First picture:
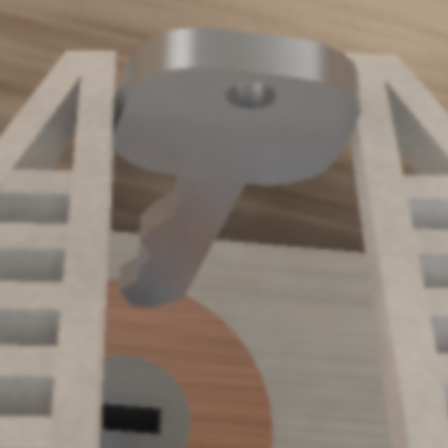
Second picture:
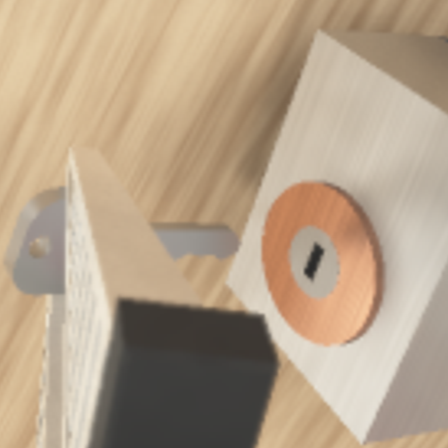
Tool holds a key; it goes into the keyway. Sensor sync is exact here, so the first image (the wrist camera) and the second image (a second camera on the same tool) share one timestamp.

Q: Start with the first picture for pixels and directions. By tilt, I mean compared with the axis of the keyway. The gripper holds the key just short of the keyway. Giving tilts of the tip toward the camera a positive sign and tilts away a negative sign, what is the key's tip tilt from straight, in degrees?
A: -3°
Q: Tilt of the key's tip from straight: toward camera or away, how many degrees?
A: Away, 3°
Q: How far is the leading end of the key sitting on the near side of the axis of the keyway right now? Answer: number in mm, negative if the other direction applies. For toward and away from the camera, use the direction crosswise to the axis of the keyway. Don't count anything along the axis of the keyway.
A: -6
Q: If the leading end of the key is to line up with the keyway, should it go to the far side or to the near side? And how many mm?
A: Near side, 6 mm
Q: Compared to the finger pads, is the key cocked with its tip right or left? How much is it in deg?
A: Left, 12 degrees
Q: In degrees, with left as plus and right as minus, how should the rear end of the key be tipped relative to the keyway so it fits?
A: +7°
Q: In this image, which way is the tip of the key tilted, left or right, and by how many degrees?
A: Left, 7 degrees
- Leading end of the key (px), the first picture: (142, 294)
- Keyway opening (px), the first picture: (125, 418)
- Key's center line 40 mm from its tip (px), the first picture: (242, 93)
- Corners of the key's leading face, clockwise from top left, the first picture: (132, 281), (152, 284), (152, 308), (131, 305)
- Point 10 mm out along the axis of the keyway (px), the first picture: (133, 373)
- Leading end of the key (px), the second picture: (235, 243)
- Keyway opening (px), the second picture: (313, 262)
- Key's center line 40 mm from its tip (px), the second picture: (50, 241)
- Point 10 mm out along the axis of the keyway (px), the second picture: (269, 265)
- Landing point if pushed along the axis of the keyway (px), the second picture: (293, 240)
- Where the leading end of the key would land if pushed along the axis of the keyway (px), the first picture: (130, 357)
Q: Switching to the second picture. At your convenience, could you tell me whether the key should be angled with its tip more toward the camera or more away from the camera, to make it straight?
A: Toward
